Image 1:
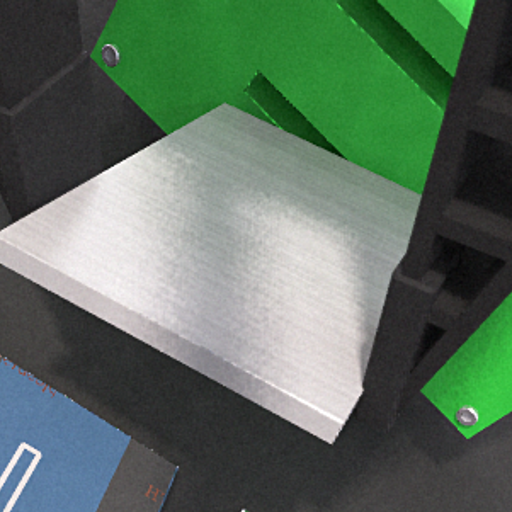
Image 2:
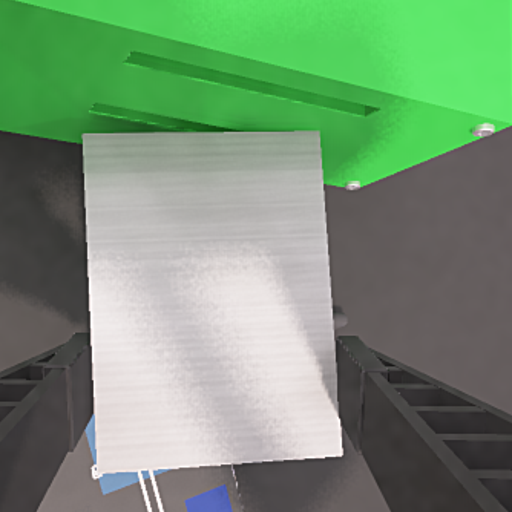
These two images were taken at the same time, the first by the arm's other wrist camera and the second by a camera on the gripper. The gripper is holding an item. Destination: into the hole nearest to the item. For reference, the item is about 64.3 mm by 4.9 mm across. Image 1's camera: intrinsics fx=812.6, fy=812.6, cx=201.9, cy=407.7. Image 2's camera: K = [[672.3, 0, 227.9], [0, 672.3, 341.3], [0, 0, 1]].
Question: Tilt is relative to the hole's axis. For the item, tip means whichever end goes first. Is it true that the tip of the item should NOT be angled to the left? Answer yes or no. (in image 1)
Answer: yes

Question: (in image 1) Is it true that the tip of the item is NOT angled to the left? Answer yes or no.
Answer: no

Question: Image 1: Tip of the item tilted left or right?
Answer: Left

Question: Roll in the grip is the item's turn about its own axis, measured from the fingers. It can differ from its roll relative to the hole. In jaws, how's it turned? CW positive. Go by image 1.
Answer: +5.9°

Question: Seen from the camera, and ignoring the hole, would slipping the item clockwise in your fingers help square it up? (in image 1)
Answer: No

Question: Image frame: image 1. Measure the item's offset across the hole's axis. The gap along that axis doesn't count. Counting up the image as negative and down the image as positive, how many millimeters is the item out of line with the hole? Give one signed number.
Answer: -3.2 mm

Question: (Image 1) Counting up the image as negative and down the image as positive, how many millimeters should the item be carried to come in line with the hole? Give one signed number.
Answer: +3.2 mm

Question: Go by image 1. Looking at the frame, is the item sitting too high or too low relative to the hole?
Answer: Too high

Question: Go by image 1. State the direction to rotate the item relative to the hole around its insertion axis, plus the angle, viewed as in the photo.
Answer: clockwise, 19.1°

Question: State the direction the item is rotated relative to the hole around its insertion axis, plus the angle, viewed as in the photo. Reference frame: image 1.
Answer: counterclockwise, 19.1°

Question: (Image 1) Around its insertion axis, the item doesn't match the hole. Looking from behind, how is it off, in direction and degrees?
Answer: Counter-clockwise by 19.1°

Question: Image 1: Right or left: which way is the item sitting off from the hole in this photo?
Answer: left

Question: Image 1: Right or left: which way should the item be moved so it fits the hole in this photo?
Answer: right
